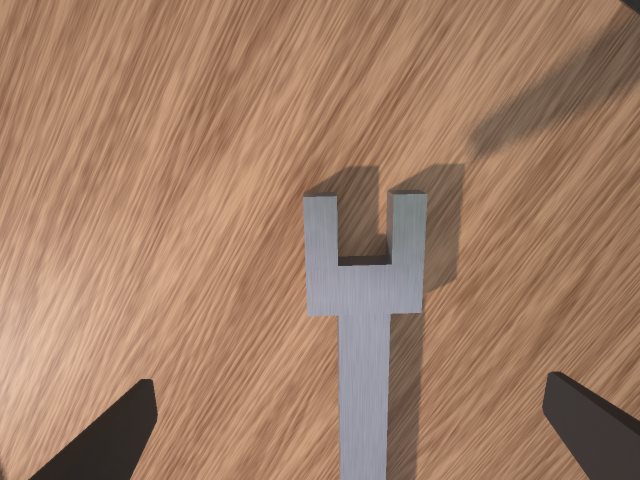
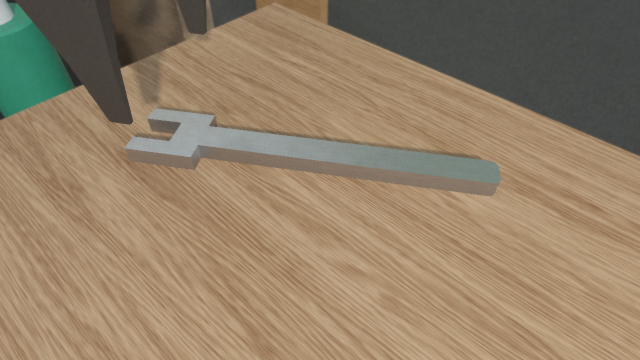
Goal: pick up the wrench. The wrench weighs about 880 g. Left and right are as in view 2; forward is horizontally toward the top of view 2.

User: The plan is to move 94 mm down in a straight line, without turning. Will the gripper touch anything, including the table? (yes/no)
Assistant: yes
